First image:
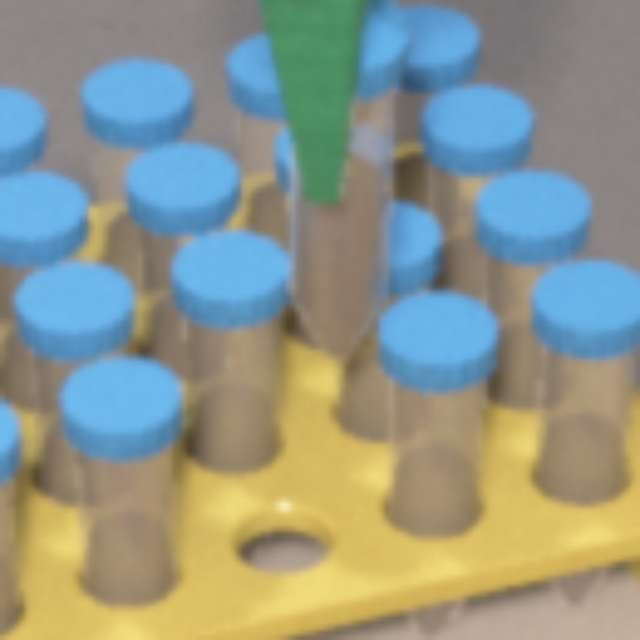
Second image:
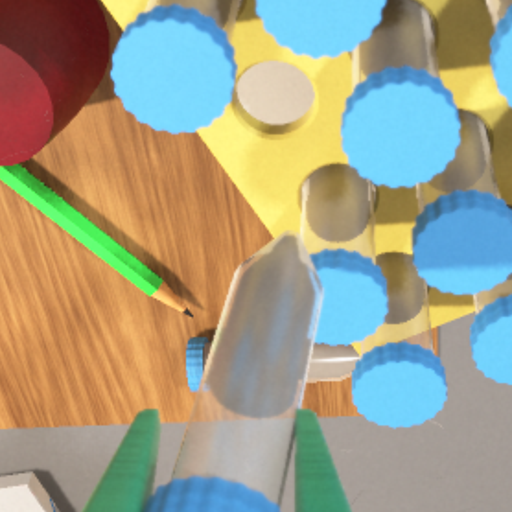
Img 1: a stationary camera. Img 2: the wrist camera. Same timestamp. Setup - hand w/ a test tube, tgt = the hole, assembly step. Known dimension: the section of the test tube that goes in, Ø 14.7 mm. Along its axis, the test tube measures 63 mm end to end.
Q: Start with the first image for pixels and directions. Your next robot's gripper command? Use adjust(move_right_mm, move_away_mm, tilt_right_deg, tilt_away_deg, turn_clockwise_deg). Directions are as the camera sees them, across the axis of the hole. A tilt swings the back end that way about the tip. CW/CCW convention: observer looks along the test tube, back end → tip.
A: adjust(-8.3, -3.0, -1, 7, 0)
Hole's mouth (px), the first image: (283,538)
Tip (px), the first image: (336,353)
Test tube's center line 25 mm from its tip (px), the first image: (339,232)
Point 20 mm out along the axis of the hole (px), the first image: (282,439)
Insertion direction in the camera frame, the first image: [0.00, 0.74, 0.68]
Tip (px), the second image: (290,238)
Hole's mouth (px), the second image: (274,100)
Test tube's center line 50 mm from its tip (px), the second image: (230,471)
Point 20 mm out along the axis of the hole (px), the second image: (267,155)
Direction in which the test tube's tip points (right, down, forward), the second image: [0.15, -0.68, 0.71]
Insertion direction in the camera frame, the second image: [0.04, -0.66, 0.75]
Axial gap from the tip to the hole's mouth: 35 mm
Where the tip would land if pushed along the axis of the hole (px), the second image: (298,135)
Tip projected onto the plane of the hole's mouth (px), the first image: (335,525)

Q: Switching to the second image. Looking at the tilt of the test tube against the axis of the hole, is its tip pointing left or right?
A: Right

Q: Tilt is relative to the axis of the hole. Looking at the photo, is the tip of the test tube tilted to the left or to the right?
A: To the right.
